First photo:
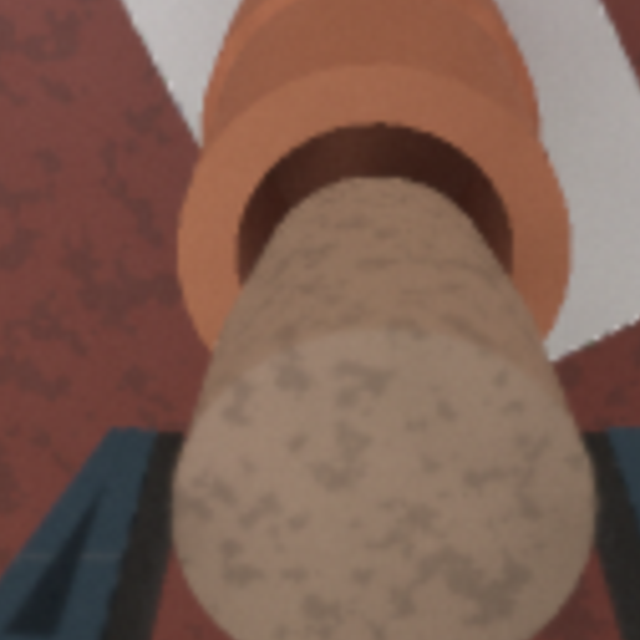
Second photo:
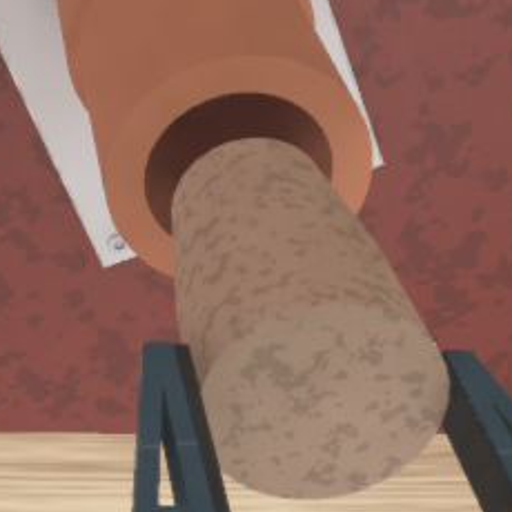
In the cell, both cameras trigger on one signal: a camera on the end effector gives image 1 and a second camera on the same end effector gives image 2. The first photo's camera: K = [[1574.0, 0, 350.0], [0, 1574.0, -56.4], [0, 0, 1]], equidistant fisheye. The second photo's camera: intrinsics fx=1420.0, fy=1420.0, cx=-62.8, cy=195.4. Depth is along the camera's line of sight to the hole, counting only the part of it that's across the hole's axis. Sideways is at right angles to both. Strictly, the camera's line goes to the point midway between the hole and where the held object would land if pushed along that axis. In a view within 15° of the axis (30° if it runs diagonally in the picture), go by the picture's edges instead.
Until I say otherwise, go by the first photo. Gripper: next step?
It's lined up and straight, so push it straight in.
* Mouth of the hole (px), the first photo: (375, 256)
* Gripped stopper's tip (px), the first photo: (376, 286)
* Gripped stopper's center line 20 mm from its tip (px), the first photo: (379, 373)
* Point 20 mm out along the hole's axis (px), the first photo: (378, 335)
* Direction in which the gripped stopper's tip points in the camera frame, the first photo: [0.00, -0.15, 0.99]
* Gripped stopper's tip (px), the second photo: (248, 205)
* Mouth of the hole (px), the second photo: (238, 176)
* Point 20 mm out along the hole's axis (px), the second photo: (265, 250)
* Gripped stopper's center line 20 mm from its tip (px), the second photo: (277, 284)
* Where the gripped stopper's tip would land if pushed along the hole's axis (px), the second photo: (238, 176)
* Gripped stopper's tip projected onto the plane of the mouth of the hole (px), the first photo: (375, 256)
